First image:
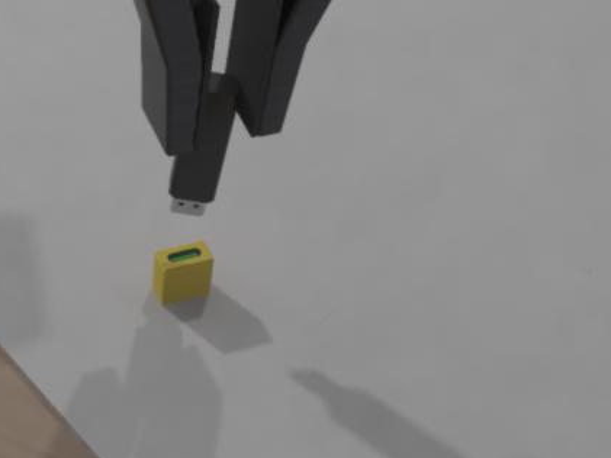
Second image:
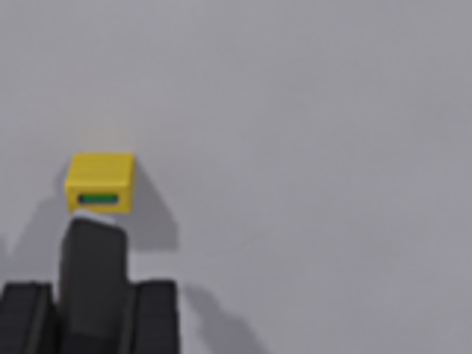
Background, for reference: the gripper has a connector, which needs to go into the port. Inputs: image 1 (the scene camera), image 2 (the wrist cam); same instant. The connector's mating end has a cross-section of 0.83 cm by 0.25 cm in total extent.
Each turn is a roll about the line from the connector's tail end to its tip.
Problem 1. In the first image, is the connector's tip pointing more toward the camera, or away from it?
away

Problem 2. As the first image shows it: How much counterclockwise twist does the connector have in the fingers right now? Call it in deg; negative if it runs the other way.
-24
